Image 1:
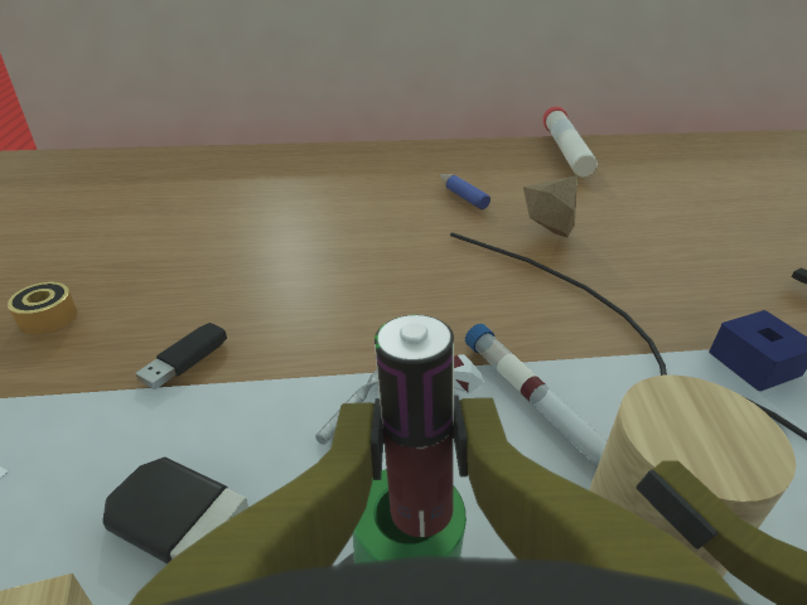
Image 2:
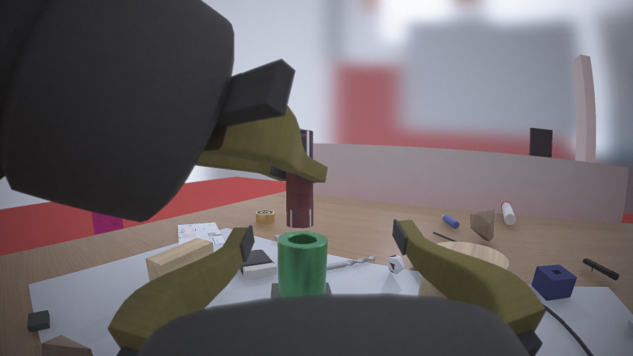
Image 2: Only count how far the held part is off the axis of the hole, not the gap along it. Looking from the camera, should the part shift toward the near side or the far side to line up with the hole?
Far side
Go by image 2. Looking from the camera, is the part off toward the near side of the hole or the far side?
Near side
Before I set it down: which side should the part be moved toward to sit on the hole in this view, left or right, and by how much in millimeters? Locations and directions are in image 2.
Right, 1.5 millimeters
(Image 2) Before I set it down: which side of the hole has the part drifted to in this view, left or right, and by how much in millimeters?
Left, 1.5 millimeters
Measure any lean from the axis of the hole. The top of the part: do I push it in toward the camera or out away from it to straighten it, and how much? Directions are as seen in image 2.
In toward the camera, 4.3 degrees
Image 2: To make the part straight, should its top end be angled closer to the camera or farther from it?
It should be angled closer to the camera.
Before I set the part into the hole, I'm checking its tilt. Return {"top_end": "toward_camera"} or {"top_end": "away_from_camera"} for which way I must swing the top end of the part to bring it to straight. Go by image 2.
{"top_end": "toward_camera"}
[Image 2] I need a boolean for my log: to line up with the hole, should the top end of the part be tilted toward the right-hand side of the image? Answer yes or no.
yes
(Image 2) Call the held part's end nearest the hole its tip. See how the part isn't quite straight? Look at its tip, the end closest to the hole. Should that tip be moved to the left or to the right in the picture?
Left
